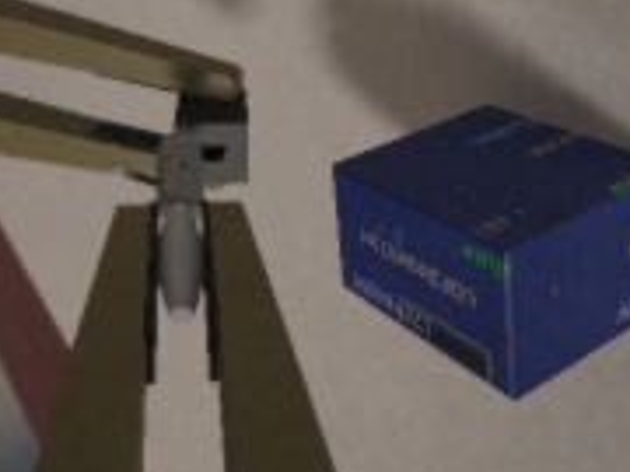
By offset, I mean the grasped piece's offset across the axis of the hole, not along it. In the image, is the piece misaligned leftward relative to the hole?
Yes
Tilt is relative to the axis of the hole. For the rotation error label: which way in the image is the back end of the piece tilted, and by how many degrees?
Right, 3°
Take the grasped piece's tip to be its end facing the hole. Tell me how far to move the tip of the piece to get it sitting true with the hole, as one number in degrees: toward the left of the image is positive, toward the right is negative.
-3°
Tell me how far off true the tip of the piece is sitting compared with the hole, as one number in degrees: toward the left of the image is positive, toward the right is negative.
3°
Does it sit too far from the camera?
No.
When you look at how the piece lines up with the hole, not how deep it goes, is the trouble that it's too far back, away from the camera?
No
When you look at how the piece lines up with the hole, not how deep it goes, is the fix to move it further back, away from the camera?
Yes
